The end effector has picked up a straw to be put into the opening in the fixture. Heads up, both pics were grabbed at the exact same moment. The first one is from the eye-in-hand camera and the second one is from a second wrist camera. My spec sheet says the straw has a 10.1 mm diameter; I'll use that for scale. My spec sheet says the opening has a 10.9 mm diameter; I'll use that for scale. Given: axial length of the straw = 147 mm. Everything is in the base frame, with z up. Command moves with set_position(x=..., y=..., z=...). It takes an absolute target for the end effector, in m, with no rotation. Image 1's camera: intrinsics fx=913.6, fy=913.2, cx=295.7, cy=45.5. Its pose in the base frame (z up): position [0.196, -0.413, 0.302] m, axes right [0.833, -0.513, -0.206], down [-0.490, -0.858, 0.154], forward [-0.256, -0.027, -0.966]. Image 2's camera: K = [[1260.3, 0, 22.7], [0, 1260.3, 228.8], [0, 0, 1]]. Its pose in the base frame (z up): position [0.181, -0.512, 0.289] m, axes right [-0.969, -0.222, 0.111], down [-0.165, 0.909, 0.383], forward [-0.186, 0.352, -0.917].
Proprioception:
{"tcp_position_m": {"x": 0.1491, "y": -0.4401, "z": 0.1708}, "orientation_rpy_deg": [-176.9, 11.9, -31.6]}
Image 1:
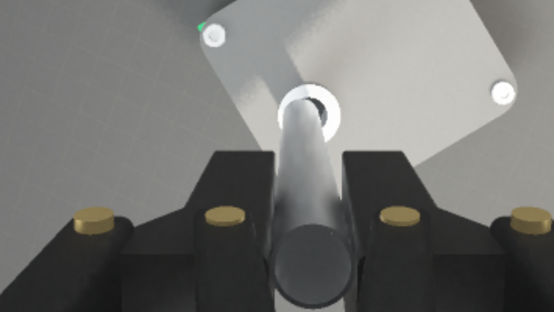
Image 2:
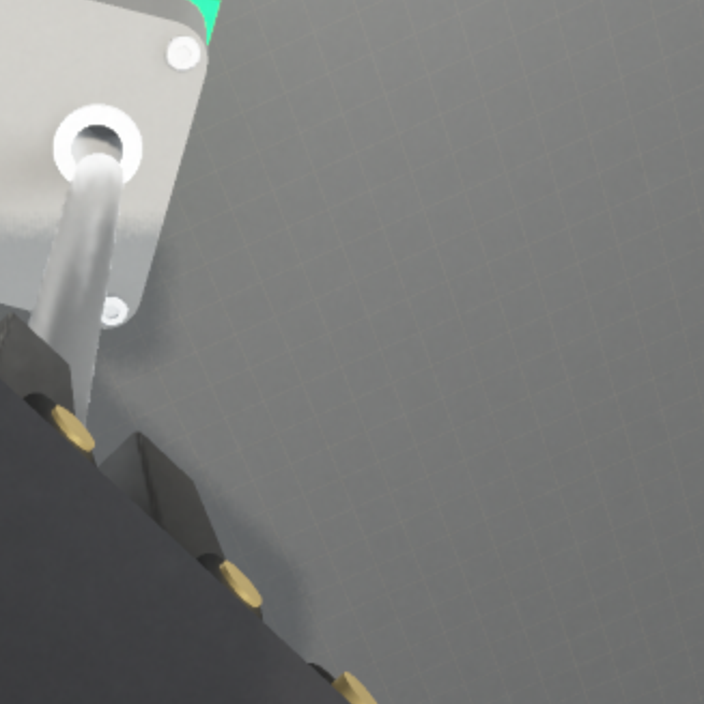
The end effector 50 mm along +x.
set_position(x=0.1991, y=-0.4401, z=0.1708)
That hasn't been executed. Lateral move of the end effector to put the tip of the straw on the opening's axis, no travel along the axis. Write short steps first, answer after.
Now at {"x": 0.1491, "y": -0.4401, "z": 0.1708}
Move by {"x": 0.0017, "y": -0.0022, "z": -0.0004}
x: 0.1491 + 0.0017 = 0.1508
y: -0.4401 - 0.0022 = -0.4423
z: 0.1708 - 0.0004 = 0.1704
Answer: set_position(x=0.1508, y=-0.4423, z=0.1704)
